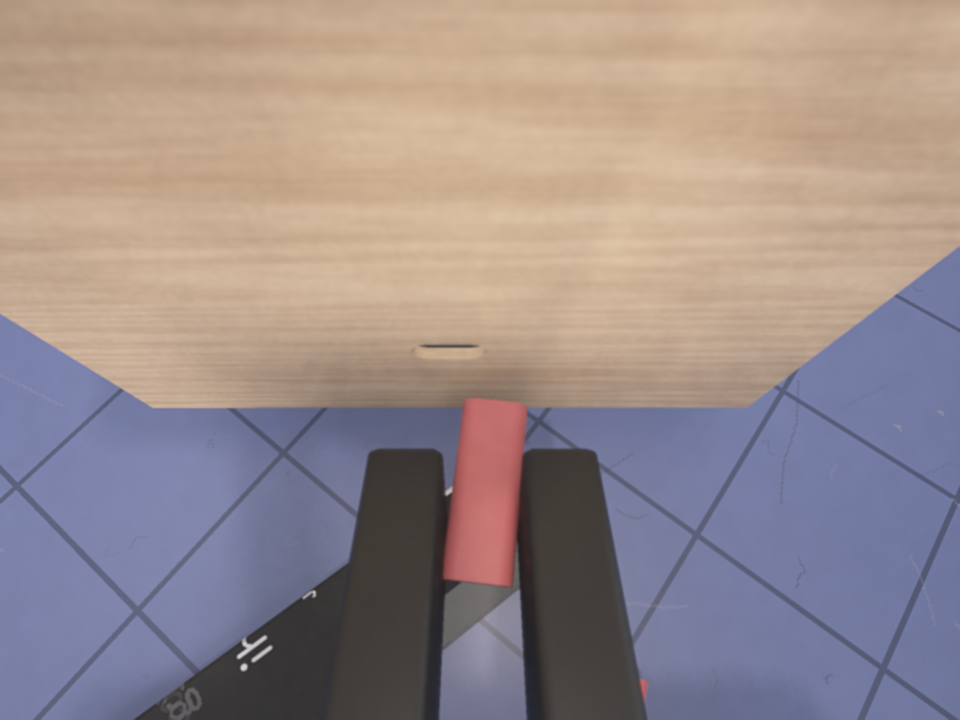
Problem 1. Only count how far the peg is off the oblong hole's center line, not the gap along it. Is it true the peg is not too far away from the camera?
No
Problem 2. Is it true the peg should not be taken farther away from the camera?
Yes
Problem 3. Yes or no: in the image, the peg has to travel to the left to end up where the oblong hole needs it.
Yes
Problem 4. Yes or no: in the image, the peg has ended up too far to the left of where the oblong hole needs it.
No
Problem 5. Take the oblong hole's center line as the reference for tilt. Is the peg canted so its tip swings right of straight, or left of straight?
Right
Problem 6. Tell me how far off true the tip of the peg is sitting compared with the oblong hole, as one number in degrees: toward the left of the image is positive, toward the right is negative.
-6°
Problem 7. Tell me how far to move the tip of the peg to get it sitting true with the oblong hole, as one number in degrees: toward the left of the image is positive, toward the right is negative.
6°
